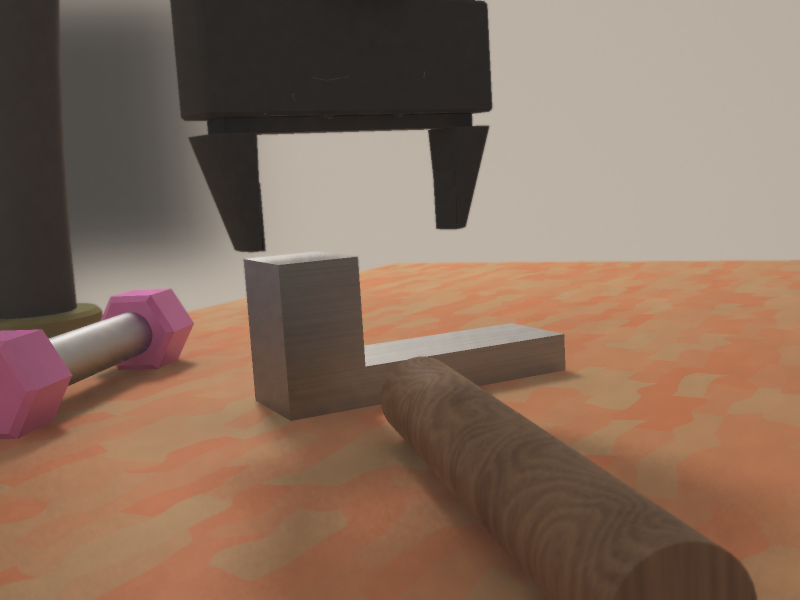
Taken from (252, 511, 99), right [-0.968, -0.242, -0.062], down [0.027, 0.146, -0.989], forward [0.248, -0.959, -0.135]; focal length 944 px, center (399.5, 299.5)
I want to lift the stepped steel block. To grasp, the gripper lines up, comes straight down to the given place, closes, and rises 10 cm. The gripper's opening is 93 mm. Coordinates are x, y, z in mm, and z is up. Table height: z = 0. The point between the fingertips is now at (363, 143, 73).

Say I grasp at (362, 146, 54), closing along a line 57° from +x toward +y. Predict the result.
The fingers miss it, and close on air.
